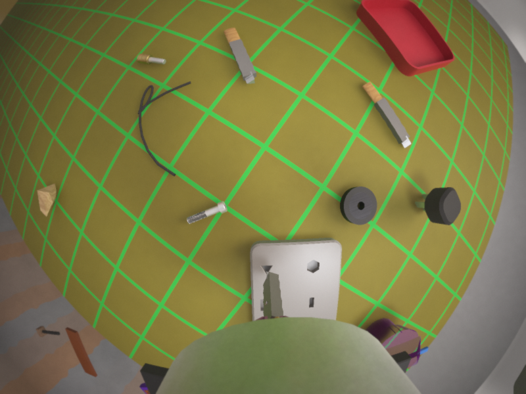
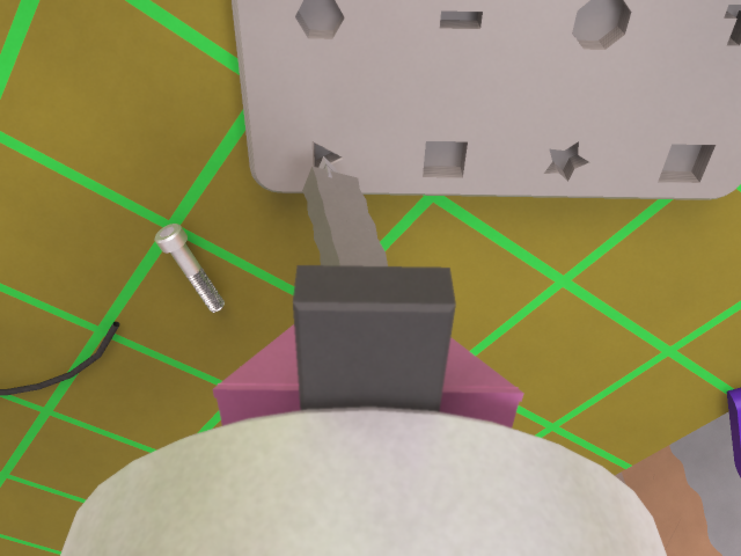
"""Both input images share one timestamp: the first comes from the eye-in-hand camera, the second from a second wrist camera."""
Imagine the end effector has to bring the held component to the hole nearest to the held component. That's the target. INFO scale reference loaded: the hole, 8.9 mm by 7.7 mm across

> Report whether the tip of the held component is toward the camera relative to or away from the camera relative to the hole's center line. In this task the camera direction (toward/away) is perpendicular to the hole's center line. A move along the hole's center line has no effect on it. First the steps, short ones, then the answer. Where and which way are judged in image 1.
Image 1: tip at (270, 275), hole at (266, 268)
Image 2: tip at (326, 171), hole at (323, 157)
Let g be the gap along the axis, d the offset away from image 1's camera, and s the offset to the right in image 1
s ≈ 2.5 mm
In image 1 it looks 5.2 mm out along the axis: 0.33 g + 0.94 d - 0.02 s = 5.2
In image 2 it looks 3.4 mm out along the axis: 0.5 g - 0.15 d - 0.85 s = 3.4
Solving: g = 11.5 mm, d = 1.5 mm
Final answer: away

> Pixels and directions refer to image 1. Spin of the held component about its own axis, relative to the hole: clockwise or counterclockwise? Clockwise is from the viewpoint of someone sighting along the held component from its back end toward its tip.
clockwise

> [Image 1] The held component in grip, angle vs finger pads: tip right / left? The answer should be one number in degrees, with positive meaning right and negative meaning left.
0

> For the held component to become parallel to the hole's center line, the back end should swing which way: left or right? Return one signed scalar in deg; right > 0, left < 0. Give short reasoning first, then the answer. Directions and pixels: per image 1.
Tip at (270, 275)
30 mm back along its center line: (272, 300)
If it were straight, that would be at (272, 292)
The difference has a component of 1.2 px left
At about 1.61 px/mm, that's 1.2 / 1.61 = 0.7 mm
Its back end leans asin(0.7 / 30) = 1° that way, so its tip points right
Final answer: 1

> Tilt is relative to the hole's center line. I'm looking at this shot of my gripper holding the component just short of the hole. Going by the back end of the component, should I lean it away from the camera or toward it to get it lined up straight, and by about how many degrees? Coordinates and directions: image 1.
Toward the camera, 12°

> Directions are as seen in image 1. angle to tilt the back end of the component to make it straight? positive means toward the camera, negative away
+12°

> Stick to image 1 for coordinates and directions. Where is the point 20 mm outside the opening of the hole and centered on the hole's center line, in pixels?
(267, 278)

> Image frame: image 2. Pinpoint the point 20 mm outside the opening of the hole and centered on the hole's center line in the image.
(319, 198)

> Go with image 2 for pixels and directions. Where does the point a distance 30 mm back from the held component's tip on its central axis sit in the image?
(347, 241)

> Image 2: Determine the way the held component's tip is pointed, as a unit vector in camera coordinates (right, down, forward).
[-0.20, -0.65, 0.74]

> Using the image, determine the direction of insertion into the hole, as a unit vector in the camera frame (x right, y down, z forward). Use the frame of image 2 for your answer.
[0.00, -0.65, 0.76]

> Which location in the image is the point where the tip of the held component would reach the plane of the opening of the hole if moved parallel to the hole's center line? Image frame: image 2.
(328, 149)

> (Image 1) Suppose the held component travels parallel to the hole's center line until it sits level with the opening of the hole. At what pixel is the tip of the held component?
(269, 270)

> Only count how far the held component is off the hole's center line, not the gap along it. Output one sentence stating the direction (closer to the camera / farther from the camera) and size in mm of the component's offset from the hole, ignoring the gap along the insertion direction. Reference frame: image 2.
The component is 2.7 mm closer to the camera.

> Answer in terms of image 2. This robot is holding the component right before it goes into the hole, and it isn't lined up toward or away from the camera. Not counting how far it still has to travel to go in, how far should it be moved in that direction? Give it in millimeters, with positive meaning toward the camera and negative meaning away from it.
-2.7 mm
